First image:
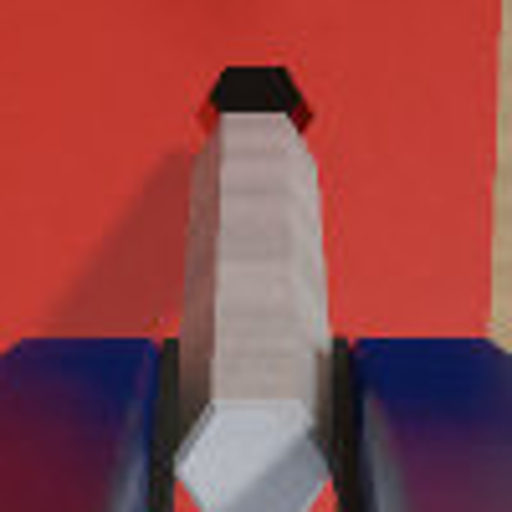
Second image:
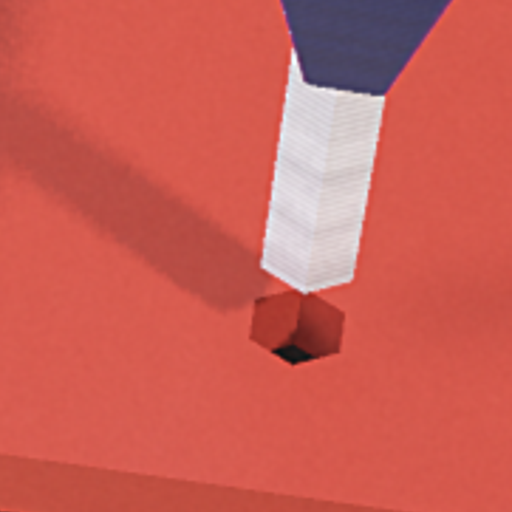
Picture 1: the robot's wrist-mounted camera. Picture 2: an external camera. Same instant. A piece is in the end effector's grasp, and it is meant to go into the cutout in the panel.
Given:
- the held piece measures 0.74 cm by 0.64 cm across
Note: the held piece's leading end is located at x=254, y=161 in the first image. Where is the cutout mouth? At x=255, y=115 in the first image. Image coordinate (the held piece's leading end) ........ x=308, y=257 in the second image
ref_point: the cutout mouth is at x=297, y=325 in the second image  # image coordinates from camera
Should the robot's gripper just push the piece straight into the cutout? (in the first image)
Yes. It's lined up and straight, so slide it straight in.
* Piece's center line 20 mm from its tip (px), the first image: x=254, y=313
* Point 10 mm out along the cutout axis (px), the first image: x=255, y=177
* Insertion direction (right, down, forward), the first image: [-0.02, -0.29, 0.96]
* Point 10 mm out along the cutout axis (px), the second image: x=312, y=234
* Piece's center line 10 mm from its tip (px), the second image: x=324, y=161
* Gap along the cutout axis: 8 mm
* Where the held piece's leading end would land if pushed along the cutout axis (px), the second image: x=297, y=325
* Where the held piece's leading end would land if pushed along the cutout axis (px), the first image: x=254, y=115
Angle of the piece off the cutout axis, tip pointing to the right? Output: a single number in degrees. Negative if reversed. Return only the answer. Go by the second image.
0
